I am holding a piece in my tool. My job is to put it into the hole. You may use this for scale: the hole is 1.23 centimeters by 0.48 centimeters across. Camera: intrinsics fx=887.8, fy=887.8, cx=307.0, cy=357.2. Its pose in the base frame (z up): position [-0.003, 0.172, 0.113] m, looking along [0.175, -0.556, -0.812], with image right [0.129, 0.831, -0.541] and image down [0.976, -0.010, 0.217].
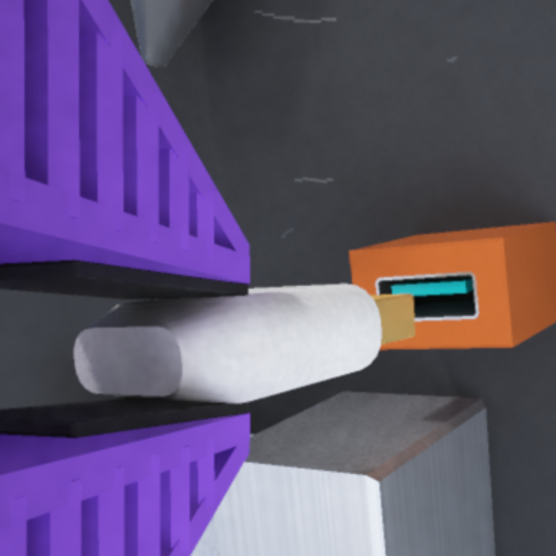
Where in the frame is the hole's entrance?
[425, 297]

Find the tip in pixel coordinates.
[365, 316]

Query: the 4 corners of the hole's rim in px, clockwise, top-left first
[377, 280], [472, 274], [476, 315], [382, 319]

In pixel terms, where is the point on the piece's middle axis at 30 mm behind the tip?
[177, 351]

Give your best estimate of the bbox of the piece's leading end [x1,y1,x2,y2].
[317, 293, 416, 337]

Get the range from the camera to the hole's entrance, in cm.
10.6 cm

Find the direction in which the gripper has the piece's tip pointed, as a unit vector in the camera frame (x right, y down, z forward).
[0.55, -0.13, 0.82]

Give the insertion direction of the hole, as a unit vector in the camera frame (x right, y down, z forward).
[0.54, -0.22, 0.81]

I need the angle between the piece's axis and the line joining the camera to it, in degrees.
30 degrees

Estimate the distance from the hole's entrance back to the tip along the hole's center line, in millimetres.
12.1 mm

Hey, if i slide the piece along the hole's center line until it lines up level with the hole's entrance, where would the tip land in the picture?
[414, 298]

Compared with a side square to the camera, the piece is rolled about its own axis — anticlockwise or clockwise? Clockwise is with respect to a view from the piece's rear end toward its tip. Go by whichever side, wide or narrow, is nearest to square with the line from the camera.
Clockwise

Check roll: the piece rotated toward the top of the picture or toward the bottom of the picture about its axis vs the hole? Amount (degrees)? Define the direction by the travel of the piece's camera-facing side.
Down, 1 degree

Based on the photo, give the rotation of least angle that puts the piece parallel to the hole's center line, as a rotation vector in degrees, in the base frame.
[0, 5, 0]

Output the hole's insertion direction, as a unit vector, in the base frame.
[0.00, 0.00, -1.00]

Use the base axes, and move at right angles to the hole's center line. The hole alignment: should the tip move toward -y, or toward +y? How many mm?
+y, 1.4 mm

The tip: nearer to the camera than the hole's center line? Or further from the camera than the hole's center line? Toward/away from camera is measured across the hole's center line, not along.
Further

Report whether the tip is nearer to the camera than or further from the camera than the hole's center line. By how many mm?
Further, 1.4 mm

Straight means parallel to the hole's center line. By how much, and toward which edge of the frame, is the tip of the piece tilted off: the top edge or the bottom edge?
5° toward the bottom edge

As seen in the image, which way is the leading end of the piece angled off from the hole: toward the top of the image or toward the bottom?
bottom

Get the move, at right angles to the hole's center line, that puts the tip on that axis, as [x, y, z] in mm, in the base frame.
[0.0, 1.4, 0.0]
